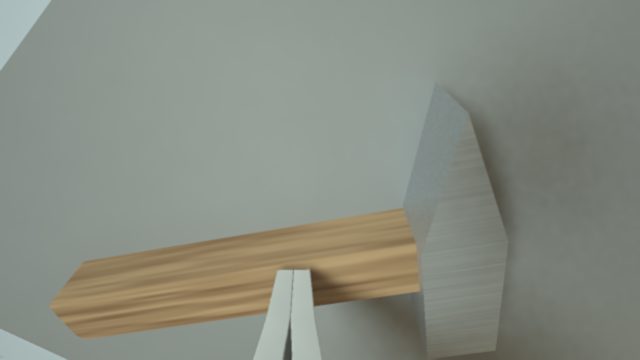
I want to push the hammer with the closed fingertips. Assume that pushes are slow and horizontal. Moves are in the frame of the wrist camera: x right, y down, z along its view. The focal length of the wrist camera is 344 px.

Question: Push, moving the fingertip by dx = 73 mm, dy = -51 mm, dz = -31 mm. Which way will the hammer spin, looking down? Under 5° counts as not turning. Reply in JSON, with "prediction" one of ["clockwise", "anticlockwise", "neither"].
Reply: {"prediction": "clockwise"}

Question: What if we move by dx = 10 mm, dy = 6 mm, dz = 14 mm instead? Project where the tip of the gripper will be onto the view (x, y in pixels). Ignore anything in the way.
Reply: (318, 291)

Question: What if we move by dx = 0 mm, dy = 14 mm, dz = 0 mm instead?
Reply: (294, 321)
